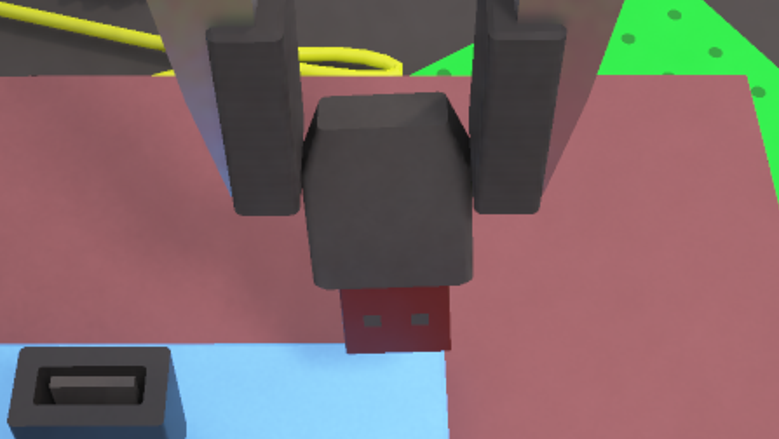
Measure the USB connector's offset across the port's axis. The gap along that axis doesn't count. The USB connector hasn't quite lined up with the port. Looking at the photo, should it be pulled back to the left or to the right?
It should be pulled back to the left.
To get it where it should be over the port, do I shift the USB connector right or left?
left
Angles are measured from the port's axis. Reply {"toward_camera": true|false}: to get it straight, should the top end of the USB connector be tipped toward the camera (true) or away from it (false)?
{"toward_camera": true}
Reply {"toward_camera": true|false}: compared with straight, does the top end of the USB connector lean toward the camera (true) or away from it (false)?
{"toward_camera": false}
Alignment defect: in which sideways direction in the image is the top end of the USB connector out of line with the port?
Left
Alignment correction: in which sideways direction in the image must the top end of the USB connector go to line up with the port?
Right
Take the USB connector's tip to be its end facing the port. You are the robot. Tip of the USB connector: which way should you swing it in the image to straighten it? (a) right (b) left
b
